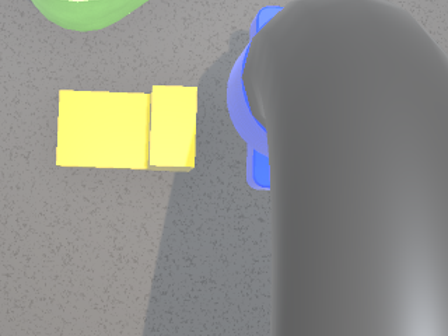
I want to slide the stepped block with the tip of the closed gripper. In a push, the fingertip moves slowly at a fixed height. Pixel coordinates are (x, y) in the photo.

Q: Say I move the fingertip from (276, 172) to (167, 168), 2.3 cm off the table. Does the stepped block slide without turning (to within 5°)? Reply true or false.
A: false
